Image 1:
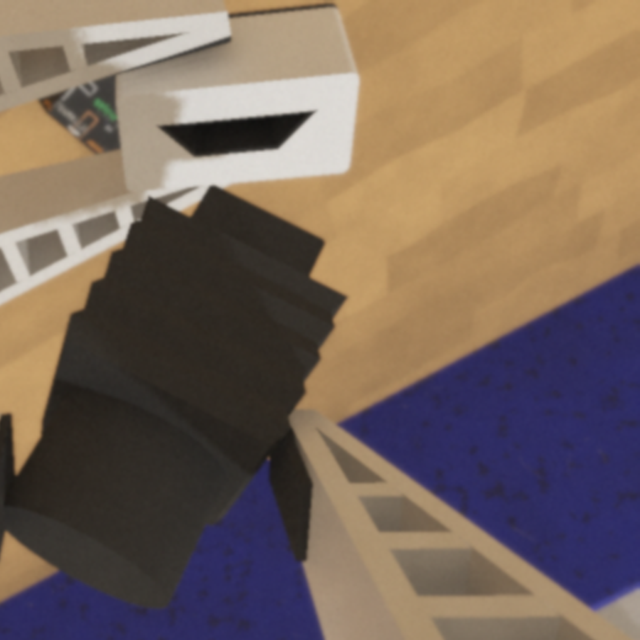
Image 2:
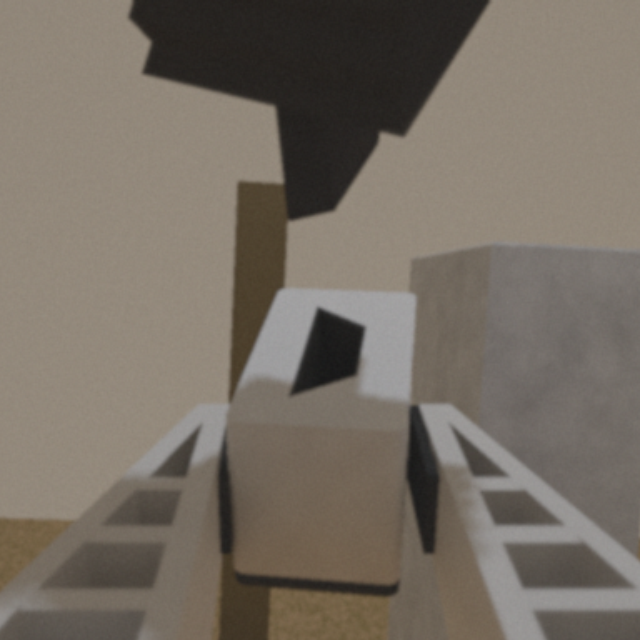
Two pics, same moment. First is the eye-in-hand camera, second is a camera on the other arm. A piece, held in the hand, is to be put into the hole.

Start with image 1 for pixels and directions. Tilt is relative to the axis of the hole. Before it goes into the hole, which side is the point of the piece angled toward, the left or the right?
It's angled toward the right.
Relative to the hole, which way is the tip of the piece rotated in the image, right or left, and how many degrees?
Right, 25.5 degrees
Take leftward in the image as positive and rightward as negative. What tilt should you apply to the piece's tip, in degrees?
25.5°
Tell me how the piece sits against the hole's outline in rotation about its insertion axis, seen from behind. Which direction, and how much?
Clockwise, 19.2 degrees
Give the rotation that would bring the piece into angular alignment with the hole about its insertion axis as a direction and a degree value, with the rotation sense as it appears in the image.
anticlockwise 19.2 deg
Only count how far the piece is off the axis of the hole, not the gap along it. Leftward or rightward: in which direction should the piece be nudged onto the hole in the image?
Leftward
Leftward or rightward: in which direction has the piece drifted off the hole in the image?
Rightward
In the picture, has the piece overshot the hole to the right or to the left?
It has overshot to the right.
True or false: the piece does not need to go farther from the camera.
True
